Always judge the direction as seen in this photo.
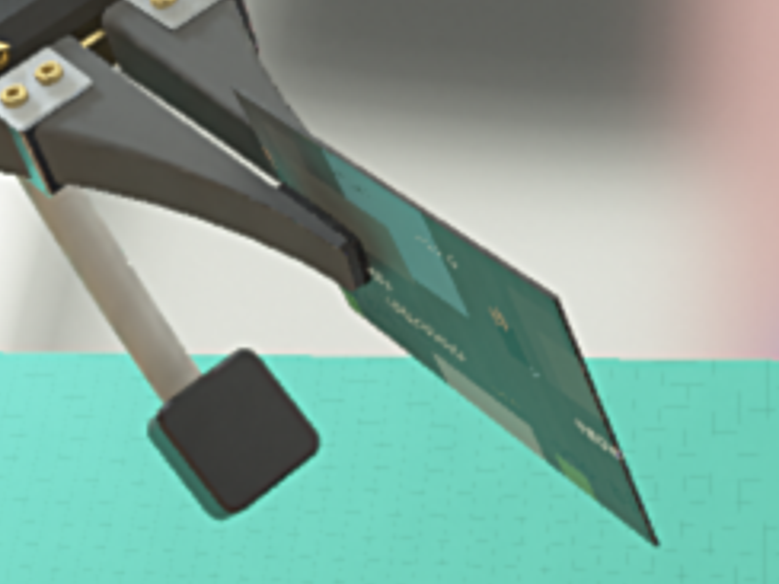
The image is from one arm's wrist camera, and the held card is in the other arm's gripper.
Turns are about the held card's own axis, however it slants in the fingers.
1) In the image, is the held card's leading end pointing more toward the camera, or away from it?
Toward

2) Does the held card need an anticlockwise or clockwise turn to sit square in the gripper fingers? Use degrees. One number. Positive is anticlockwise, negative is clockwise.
-6
